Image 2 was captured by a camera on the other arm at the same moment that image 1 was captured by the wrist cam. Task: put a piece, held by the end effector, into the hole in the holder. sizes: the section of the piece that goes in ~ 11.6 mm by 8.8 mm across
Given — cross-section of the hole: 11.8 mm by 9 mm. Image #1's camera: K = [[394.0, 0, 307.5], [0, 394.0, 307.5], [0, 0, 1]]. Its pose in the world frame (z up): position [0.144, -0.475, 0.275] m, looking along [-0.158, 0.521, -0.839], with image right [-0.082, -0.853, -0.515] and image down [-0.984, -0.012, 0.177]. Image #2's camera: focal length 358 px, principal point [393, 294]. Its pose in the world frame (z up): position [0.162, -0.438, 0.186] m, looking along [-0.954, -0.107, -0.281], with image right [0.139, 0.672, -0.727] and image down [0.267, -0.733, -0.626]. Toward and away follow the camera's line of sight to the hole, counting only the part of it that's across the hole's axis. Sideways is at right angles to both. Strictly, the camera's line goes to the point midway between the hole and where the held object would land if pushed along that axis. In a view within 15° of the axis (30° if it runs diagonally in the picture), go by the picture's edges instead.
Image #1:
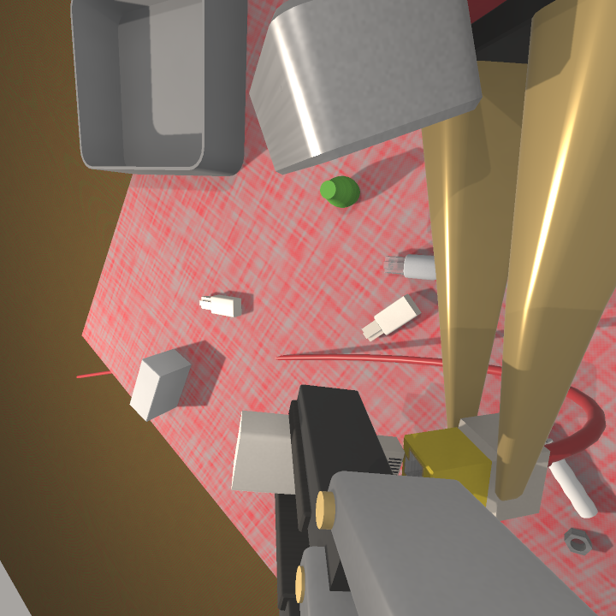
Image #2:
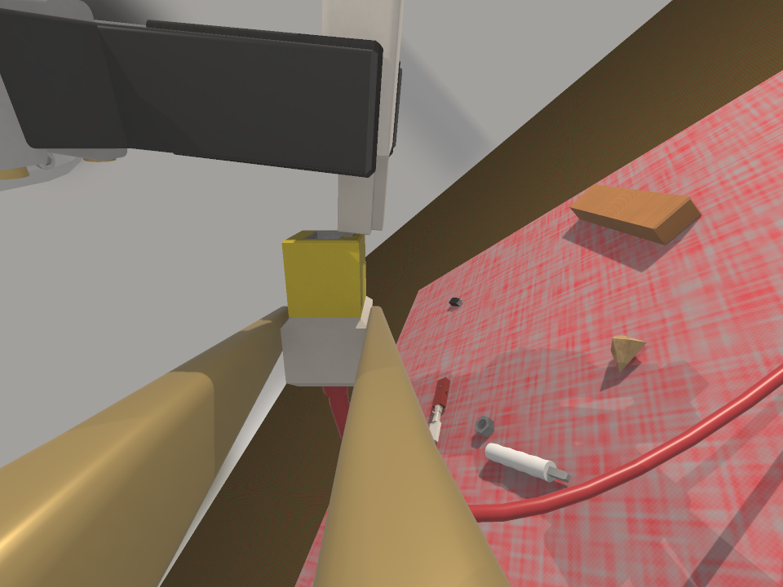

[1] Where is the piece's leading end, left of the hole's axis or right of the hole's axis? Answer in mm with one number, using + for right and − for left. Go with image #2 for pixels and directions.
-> 6.6
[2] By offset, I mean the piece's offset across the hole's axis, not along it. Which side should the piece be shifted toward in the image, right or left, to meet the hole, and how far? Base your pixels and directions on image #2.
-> Left, 6.6 mm
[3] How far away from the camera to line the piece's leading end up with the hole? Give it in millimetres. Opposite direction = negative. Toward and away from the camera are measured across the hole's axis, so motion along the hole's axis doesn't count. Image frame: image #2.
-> 1.1
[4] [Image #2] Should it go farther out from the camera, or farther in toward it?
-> Farther out from the camera, 1.1 mm.
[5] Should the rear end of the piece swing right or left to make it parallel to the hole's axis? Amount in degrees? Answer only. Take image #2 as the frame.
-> Left, 3°
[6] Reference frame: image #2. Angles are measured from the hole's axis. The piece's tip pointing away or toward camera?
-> away
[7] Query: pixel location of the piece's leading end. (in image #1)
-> [396, 462]
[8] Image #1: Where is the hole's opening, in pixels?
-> [414, 478]
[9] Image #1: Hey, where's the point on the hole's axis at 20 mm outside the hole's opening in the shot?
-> [340, 491]
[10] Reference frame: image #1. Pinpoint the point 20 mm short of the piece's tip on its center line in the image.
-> [324, 456]
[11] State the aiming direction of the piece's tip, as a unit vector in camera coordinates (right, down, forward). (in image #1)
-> [0.98, 0.14, 0.17]
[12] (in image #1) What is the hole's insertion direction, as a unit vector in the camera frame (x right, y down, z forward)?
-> [0.98, -0.08, 0.20]
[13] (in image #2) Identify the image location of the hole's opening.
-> [327, 234]
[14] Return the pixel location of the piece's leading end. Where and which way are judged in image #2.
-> [357, 224]
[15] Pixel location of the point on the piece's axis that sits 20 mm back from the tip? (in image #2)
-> [361, 121]
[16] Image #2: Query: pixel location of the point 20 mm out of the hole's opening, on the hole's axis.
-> [321, 134]
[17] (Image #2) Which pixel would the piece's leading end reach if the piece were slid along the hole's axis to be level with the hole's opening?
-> [357, 235]
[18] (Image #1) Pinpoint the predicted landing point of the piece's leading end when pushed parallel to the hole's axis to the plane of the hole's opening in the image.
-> [403, 461]
